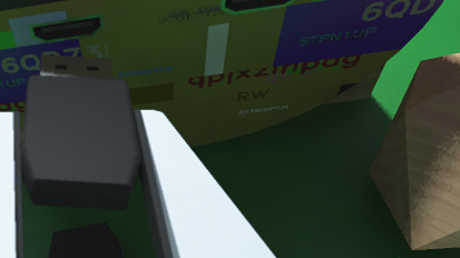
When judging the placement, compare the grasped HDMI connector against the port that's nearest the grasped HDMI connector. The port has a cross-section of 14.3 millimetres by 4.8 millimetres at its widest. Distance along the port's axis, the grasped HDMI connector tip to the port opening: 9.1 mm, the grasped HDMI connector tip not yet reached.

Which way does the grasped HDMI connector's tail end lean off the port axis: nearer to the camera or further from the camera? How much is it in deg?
Nearer, 17°
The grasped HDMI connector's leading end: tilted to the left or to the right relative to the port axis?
Right
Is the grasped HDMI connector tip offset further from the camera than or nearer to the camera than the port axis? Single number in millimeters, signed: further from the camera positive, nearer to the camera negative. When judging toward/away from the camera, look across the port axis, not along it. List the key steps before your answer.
Leading end at [75, 65], port at [67, 29]
Gap along the axis ≈ 9.1 mm
Pushed straight in, it lands at [71, 32]
Its miss has a component of 3.4 px further from the camera
Scale that way ≈ 3.15 px/mm
Offset = 3.4 / 3.15 = 1.1 mm
=> 1.1
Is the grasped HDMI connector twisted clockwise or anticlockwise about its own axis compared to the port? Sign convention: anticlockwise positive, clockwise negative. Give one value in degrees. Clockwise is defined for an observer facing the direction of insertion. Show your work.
Across its leading end, its midline runs from [41, 63] to [109, 66]
Matched to the port, that would run from [41, 69] to [109, 60]
So it's rolled about 12° clockwise
=> -12
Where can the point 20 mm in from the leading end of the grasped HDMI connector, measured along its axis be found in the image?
[77, 130]
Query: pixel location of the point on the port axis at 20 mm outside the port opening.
[76, 106]
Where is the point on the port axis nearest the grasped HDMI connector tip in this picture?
[71, 62]
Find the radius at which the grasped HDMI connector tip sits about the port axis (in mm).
1.3 mm
